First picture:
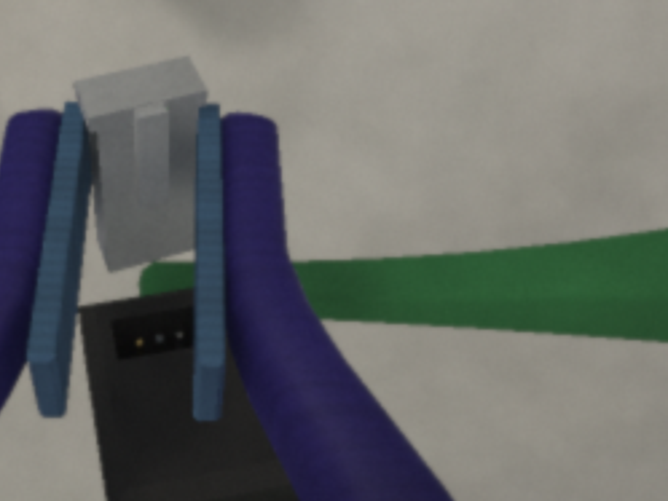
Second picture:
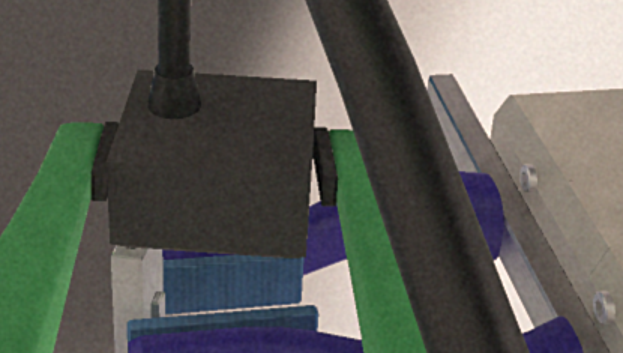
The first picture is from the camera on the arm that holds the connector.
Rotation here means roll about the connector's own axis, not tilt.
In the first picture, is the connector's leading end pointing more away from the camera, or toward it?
away
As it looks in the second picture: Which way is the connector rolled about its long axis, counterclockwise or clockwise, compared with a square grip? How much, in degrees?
clockwise, 20°
